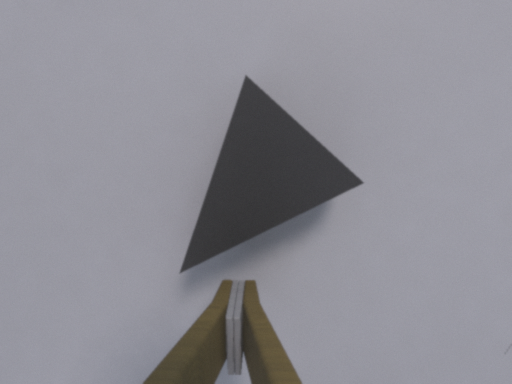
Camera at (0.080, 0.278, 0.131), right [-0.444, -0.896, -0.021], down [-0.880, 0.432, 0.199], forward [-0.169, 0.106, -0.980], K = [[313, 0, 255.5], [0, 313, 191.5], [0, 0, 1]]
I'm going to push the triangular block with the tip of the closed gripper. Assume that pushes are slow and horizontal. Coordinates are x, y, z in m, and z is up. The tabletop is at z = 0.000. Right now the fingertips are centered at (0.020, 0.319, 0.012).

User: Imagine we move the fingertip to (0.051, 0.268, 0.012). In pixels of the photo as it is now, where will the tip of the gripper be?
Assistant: (319, 185)

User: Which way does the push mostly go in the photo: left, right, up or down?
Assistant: up

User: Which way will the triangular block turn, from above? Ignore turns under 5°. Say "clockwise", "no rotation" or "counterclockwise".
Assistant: counterclockwise

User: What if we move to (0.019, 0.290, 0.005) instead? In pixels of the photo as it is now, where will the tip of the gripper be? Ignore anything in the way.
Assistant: (299, 271)

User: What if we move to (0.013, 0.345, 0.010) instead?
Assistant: (191, 338)

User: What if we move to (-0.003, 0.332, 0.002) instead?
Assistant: (236, 342)

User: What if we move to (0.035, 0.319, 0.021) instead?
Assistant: (220, 284)

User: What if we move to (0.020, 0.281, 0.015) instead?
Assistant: (322, 270)
